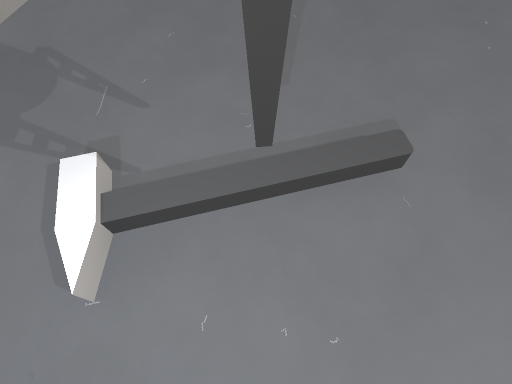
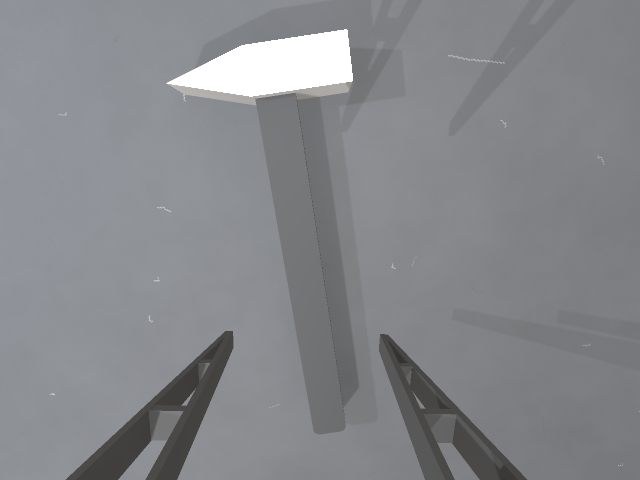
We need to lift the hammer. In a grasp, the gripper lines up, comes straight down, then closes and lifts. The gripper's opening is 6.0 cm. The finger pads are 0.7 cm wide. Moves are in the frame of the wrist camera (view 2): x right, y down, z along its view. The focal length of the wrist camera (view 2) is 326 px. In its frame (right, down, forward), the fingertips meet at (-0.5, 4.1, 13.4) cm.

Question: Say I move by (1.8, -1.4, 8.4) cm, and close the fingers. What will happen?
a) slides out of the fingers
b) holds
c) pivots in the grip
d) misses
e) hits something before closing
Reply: e

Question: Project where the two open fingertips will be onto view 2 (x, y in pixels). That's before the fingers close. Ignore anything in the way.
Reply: (294, 279) and (383, 281)
